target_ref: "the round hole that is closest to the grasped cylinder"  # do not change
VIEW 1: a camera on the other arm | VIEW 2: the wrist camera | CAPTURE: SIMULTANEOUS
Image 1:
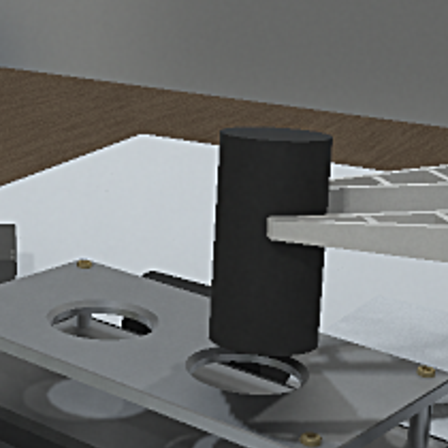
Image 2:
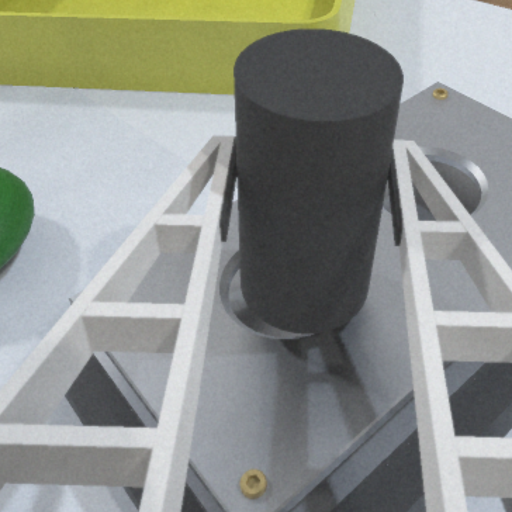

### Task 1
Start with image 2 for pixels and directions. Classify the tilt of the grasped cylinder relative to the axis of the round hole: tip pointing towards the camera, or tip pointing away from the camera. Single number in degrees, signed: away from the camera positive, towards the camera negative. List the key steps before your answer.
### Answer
If it were straight, the grasped cylinder would be seen about 40° from end-on
It's seen about 39° from end-on
Its rear end leans 40 - 39 = 1° towards the camera, so its tip points away from the camera
So: 1
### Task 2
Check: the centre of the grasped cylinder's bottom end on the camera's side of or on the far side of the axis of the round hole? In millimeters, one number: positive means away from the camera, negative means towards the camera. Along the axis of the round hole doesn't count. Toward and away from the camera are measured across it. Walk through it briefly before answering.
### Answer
Image 2: tip at [304, 279], round hole at [287, 280]
Image 1: tip at [262, 340], round hole at [247, 369]
Let g be the gap along the axis, d the offset away from image 2's camera, and s the offset to the right in image 2
s ≈ 3.4 mm
In image 2 it looks 0.0 mm out along the axis: 0.64 g + 0.77 d - 0.01 s = 0.0
In image 1 it looks 6.9 mm out along the axis: 0.93 g - 0.13 d + 0.35 s = 6.9
Solving: g = 5.5 mm, d = -4.5 mm
So: -4.5
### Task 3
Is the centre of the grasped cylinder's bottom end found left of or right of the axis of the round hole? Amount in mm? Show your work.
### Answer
Tip at [304, 279], round hole at [287, 280]
Gap along the axis ≈ 5.5 mm
Pushed straight in, it lands at [306, 297]
Its miss has a component of 16.8 px right
Scale that way ≈ 4.94 px/mm
Offset = 16.8 / 4.94 = 3.4 mm
So: 3.4 mm right
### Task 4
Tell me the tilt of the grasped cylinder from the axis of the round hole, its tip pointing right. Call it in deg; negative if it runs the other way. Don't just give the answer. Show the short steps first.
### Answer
Tip at [304, 279]
30 mm back along its center line: [312, 162]
If it were straight, that would be at [296, 161]
The difference has a component of 15.8 px right
At about 6.05 px/mm, that's 15.8 / 6.05 = 2.6 mm
Its rear end leans asin(2.6 / 30) = 5° that way, so its tip points left
So: -5
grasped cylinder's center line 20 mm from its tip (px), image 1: [268, 255]
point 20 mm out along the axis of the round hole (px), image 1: [253, 285]
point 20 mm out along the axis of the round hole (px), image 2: [281, 210]
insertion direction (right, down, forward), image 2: [0.04, 0.77, 0.64]
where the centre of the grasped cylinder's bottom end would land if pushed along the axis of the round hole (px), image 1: [261, 362]
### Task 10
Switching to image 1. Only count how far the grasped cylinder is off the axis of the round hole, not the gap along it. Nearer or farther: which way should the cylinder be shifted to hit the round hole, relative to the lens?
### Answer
Nearer
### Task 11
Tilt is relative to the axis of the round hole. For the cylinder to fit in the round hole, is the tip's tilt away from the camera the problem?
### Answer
No
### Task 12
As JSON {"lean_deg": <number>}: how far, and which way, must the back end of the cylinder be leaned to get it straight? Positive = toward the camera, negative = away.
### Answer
{"lean_deg": 5}
